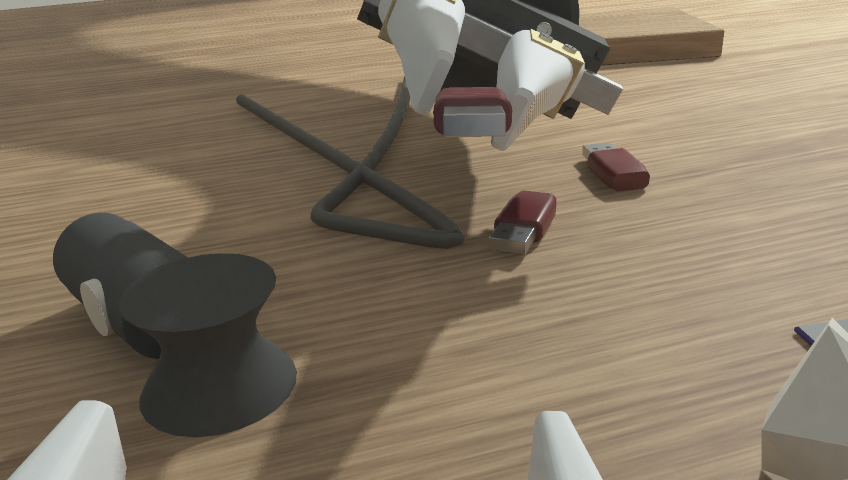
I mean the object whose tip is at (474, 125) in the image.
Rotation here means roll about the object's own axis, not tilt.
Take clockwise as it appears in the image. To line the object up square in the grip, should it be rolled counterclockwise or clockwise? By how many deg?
25° clockwise

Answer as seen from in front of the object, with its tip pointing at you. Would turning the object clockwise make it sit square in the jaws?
yes

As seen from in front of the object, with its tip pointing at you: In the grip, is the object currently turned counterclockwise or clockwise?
counterclockwise

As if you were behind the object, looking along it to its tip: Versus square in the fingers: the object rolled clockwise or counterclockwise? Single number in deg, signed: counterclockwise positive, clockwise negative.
-25
